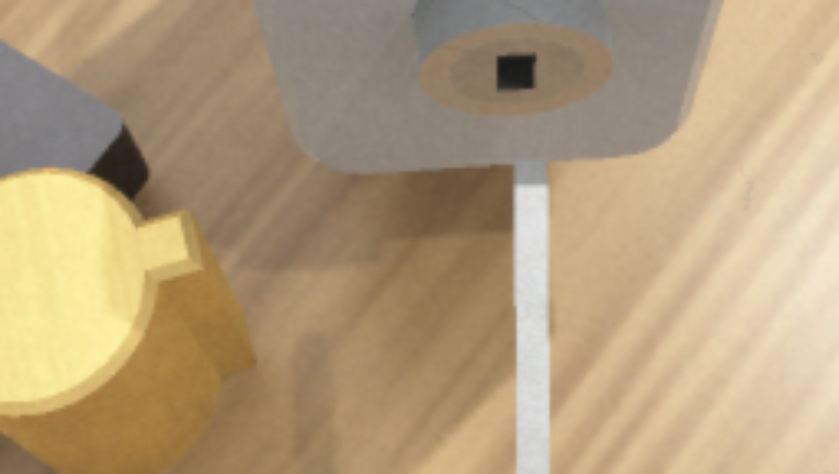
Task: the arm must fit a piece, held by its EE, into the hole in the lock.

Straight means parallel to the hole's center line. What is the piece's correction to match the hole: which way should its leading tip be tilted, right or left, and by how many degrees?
Left, 4.7 degrees
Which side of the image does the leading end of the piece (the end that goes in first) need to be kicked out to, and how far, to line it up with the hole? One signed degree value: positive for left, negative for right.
4.7°
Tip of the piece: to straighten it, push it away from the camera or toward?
Away
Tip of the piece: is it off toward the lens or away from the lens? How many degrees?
Toward the lens, 7.8°
